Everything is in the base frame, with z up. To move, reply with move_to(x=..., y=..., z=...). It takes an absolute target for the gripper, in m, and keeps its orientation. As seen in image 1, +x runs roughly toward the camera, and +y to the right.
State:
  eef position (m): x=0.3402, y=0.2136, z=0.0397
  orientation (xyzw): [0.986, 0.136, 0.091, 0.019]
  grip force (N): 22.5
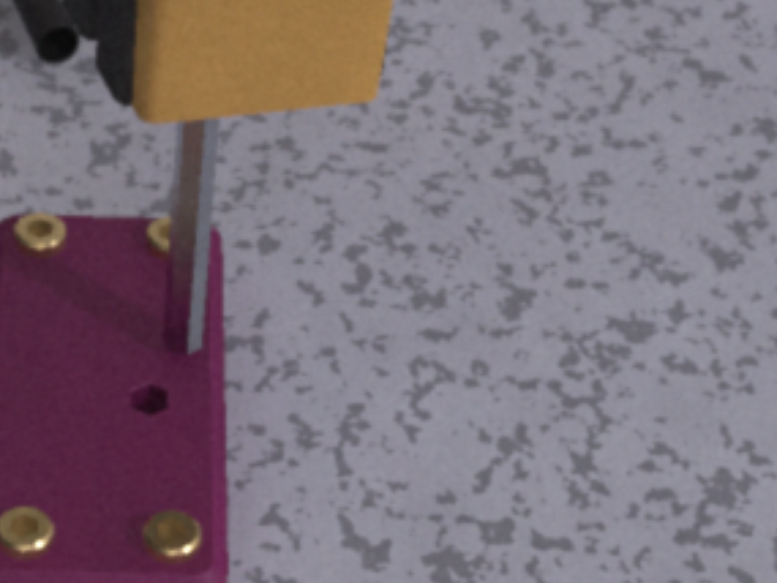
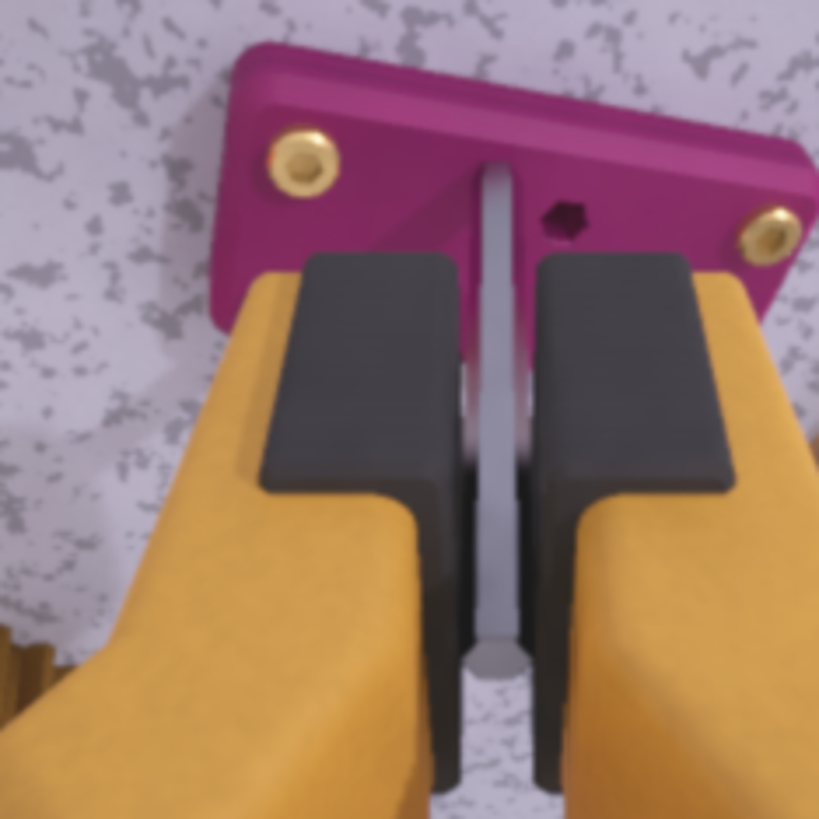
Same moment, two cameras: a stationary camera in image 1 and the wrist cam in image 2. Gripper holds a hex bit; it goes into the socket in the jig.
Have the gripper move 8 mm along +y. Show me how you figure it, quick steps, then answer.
Now at x=0.3402, y=0.2136, z=0.0397
Move by x=0.0000, y=0.0080, z=0.0000
x: 0.3402 + 0.0000 = 0.3402
y: 0.2136 + 0.0080 = 0.2216
z: 0.0397 + 0.0000 = 0.0397
So: move_to(x=0.3402, y=0.2216, z=0.0397)
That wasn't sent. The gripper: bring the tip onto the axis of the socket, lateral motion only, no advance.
move_to(x=0.3472, y=0.2104, z=0.0397)
